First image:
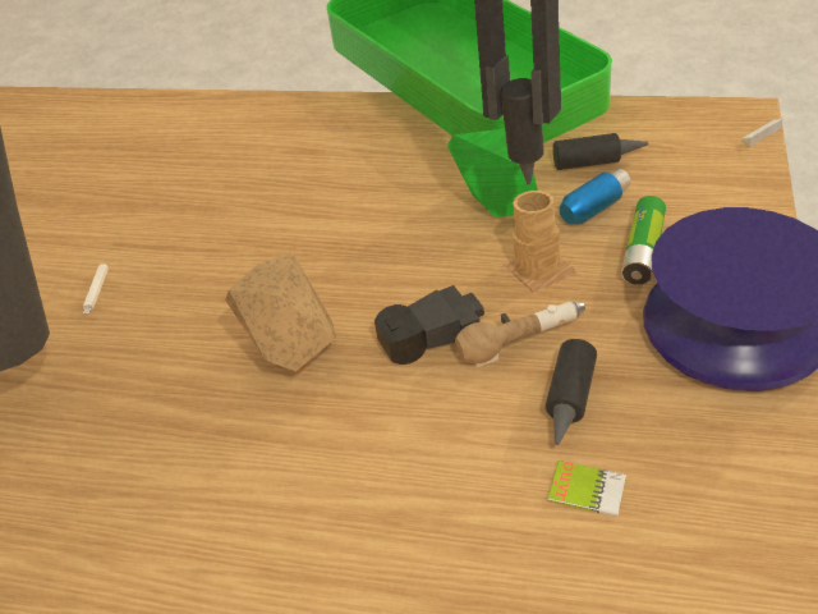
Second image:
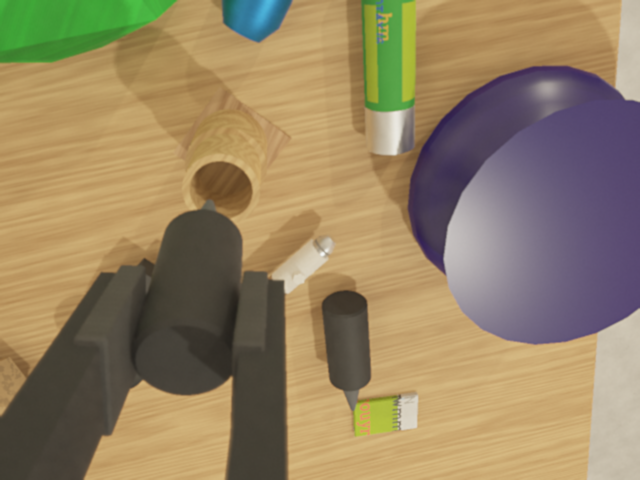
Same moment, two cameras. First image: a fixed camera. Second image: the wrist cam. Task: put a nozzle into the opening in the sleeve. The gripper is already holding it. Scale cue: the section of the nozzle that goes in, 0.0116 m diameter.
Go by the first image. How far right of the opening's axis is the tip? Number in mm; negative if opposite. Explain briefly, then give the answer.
Tip at (528, 183), opening at (533, 201)
Gap along the axis ≈ 11.4 mm
Pushed straight in, it lands at (530, 200)
Its miss has a component of 3.4 px left
Scale that way ≈ 1.74 px/mm
Offset = 3.4 / 1.74 = 2.0 mm
So: -2.0
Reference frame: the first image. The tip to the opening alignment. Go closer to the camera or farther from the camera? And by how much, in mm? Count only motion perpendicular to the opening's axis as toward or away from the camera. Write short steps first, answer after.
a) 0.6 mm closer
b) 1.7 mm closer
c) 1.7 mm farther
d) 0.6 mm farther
The first image: tip at (528, 183), opening at (533, 201)
The second image: tip at (209, 203), opening at (221, 190)
Let g be the gap along the axis, d the offset away from the first image's camera, and s the offset to the right in the first image
s ≈ -2.0 mm
In the first image it looks 10.4 mm out along the axis: 0.83 g + 0.55 d = 10.4
In the second image it looks 4.1 mm out along the axis: 0.38 g - 0.76 d - 0.52 s = 4.1
Solving: g = 11.4 mm, d = 1.7 mm
So: b
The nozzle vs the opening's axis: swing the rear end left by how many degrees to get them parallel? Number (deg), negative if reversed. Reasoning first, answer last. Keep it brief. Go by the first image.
Tip at (528, 183)
50 mm back along its center line: (521, 109)
If it were straight, that would be at (523, 105)
The difference has a component of 1.8 px left
At about 1.88 px/mm, that's 1.8 / 1.88 = 1.0 mm
Its rear end leans asin(1.0 / 50) = 1° that way, so its tip points right
So: -1
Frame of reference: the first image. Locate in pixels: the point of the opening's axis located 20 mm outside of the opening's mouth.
(531, 172)
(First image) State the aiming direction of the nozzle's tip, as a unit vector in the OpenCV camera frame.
[0.16, 0.70, 0.69]
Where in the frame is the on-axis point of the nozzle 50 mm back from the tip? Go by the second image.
(192, 315)
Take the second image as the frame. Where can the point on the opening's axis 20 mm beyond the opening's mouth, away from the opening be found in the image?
(215, 217)
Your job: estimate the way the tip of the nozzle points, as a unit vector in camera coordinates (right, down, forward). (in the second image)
[-0.09, -0.52, 0.85]
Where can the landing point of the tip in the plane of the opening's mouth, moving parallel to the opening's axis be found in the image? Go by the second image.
(213, 188)
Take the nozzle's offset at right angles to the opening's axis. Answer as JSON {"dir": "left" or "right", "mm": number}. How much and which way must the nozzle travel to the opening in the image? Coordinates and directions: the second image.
{"dir": "right", "mm": 2.5}
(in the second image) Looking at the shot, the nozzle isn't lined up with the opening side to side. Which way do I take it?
Right
